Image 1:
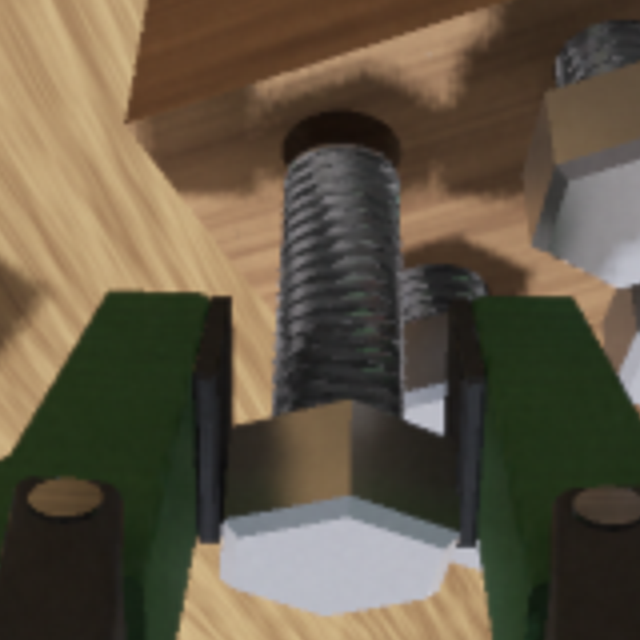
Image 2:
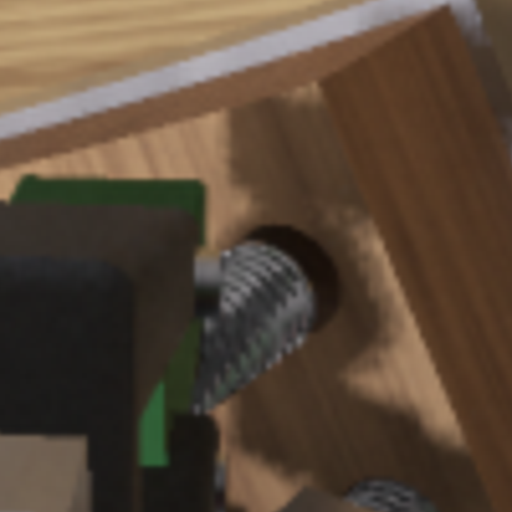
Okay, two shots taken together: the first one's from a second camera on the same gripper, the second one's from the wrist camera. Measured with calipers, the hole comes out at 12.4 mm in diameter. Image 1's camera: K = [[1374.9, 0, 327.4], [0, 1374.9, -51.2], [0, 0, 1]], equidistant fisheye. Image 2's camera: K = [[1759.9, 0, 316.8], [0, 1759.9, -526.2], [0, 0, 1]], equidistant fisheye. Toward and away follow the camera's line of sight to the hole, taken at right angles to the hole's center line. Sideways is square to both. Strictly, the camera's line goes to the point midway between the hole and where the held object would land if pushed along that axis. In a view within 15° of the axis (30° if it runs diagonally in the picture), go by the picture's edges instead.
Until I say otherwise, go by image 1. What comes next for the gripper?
It's lined up and straight, so push it straight in.
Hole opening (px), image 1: (341, 152)
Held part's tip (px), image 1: (342, 180)
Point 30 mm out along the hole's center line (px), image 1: (337, 396)
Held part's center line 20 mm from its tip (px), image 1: (339, 340)
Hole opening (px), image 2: (286, 279)
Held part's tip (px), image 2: (266, 294)
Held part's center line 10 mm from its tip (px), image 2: (211, 334)
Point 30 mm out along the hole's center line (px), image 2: (112, 404)
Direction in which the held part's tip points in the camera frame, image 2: [0.49, 0.00, 0.87]
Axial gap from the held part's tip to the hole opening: 3.8 mm
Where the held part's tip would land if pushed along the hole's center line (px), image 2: (285, 280)
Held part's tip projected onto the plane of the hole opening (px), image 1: (342, 153)
